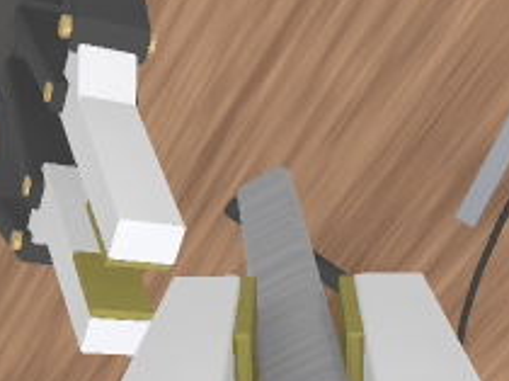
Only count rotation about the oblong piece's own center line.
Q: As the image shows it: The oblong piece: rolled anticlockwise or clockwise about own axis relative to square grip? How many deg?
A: 27° anticlockwise

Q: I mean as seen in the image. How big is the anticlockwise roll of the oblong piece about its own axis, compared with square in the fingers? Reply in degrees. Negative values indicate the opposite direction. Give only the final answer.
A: 27
